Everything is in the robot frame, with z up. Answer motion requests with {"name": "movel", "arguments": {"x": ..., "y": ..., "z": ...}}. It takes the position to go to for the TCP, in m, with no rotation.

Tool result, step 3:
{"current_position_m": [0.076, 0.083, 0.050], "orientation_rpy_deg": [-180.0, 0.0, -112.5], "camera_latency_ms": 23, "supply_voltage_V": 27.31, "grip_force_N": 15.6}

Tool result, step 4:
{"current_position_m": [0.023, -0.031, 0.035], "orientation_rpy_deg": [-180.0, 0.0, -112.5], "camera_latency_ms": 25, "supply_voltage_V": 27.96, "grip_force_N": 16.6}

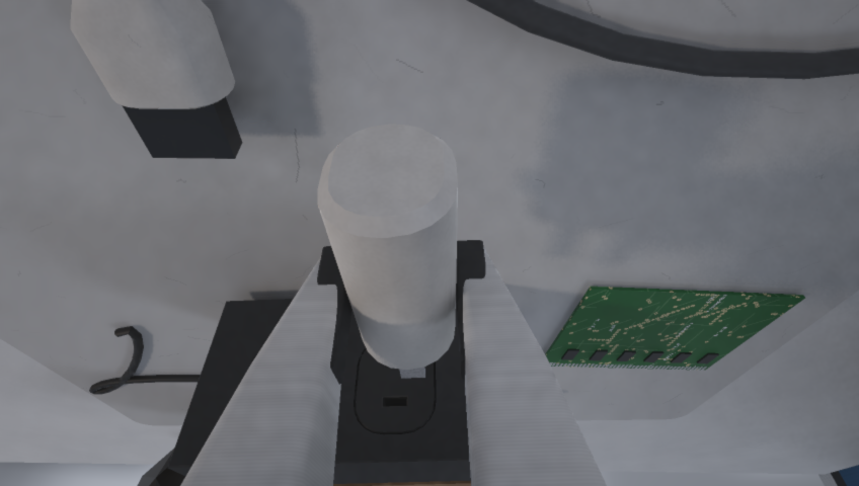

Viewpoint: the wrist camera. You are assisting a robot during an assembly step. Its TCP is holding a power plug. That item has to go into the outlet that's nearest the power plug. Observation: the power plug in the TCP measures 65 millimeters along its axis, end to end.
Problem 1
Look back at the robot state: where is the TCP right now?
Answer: [0.023, -0.031, 0.035]
